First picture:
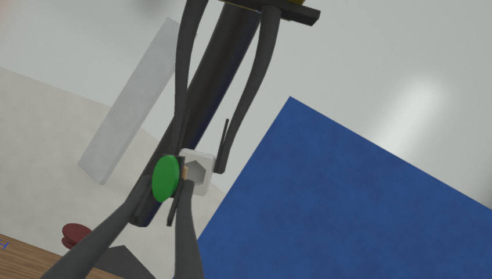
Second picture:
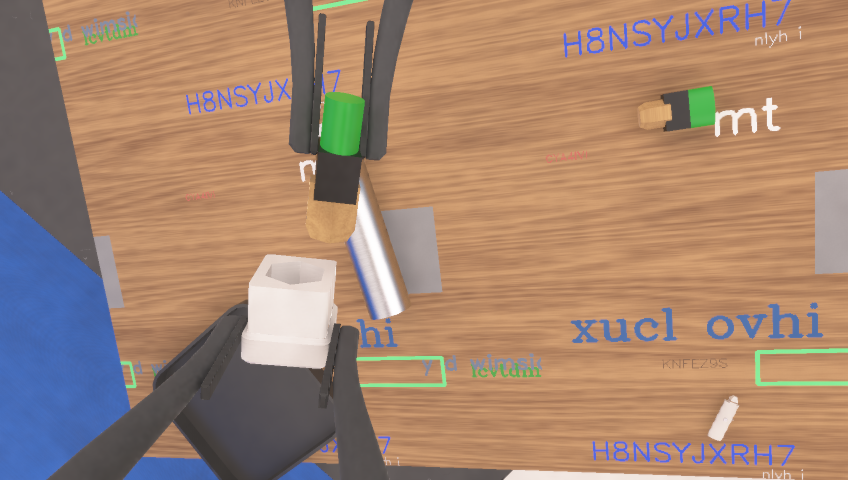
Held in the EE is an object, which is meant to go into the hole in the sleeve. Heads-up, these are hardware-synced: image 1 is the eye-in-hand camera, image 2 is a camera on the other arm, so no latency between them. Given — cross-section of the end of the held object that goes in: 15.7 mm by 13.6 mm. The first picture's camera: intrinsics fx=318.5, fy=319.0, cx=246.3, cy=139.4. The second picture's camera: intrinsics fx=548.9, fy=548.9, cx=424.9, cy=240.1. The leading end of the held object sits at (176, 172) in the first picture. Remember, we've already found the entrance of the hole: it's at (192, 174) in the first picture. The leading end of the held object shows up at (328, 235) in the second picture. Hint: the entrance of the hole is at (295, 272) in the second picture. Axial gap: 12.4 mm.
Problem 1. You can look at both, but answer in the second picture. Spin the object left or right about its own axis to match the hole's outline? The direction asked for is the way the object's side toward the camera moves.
Left
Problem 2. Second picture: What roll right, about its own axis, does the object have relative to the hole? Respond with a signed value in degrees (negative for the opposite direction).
7
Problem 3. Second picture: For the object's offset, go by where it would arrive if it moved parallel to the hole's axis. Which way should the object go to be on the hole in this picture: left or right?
left
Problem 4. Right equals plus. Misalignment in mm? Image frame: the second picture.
8.6 mm
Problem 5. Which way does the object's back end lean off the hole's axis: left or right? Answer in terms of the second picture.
Right
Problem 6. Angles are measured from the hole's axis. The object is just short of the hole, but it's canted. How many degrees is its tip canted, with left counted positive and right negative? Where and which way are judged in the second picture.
+2°
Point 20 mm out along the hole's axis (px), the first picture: (189, 178)
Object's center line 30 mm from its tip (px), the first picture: (167, 177)
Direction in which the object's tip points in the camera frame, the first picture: [-0.07, 0.03, 1.00]
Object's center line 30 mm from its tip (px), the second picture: (341, 132)
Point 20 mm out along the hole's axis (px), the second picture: (299, 206)
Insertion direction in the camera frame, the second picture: [-0.13, 0.94, 0.32]
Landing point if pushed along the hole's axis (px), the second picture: (325, 275)
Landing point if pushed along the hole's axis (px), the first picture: (178, 170)
